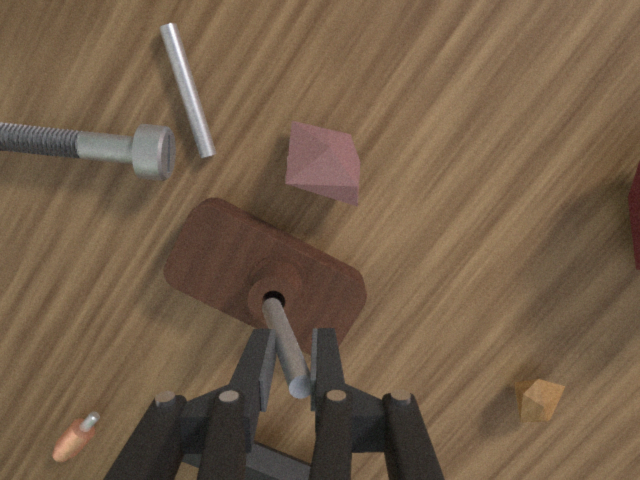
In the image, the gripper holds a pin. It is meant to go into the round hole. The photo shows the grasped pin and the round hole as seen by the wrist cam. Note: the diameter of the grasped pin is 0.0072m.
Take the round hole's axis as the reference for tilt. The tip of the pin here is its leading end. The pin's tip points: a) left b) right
a
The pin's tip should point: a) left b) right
b
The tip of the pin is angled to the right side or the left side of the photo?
It is angled to the left side.
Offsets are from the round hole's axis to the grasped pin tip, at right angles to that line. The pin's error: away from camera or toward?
Toward the camera.
